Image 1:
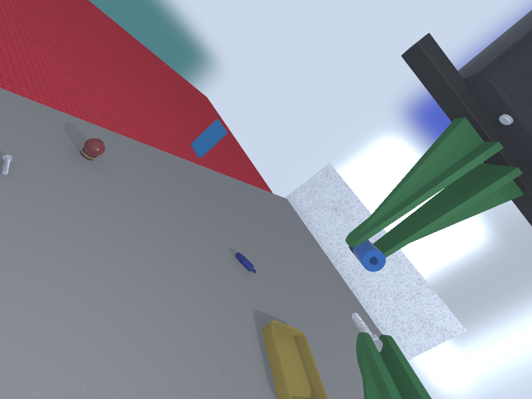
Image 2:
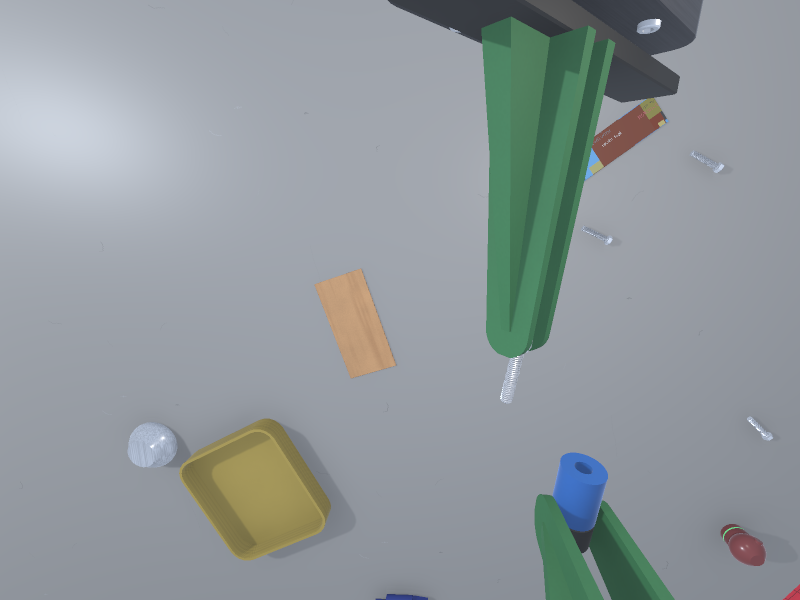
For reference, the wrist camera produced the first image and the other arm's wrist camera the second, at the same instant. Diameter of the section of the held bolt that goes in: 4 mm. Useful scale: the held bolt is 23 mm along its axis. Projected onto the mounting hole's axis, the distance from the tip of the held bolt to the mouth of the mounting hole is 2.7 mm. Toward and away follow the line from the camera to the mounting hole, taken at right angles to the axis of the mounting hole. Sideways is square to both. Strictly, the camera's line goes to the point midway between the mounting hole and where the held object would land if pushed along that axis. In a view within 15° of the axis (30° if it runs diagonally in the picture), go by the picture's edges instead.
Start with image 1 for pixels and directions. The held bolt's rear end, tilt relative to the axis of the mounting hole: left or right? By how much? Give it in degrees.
Right, 6°
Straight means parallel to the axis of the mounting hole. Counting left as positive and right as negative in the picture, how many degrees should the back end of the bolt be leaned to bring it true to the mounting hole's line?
6°
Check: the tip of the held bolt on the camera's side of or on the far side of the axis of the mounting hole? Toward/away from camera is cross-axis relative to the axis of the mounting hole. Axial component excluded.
Far side
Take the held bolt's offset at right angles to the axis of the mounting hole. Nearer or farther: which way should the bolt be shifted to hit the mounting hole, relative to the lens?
Nearer
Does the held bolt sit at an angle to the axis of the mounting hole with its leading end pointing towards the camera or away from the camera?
Away
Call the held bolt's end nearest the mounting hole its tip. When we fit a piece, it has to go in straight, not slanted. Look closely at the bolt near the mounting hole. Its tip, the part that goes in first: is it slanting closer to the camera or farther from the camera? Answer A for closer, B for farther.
B
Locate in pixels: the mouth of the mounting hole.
(373, 260)
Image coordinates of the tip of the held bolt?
(355, 316)
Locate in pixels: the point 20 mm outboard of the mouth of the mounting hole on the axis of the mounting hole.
(392, 280)
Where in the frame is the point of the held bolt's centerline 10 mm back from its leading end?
(363, 327)
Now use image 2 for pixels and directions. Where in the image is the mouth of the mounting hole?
(583, 467)
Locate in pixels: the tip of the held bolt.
(506, 399)
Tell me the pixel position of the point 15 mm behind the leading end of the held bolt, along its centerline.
(515, 361)
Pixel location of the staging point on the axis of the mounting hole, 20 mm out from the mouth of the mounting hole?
(600, 402)
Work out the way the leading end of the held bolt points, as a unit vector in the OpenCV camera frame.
[-0.08, 0.91, 0.41]
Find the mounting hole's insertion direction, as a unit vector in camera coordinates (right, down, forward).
[-0.05, 0.95, 0.32]
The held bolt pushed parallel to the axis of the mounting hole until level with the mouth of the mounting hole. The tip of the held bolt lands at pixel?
(504, 406)
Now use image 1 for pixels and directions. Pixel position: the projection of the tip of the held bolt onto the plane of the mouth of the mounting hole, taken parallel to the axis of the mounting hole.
(353, 312)
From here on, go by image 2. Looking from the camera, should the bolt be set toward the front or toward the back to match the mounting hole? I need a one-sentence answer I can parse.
It should be set toward the front.
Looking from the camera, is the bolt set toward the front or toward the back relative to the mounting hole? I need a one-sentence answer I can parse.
It is set toward the back.
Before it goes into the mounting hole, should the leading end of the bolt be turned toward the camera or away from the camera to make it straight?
toward
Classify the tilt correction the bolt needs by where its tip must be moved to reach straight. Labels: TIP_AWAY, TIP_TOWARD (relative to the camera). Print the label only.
TIP_TOWARD
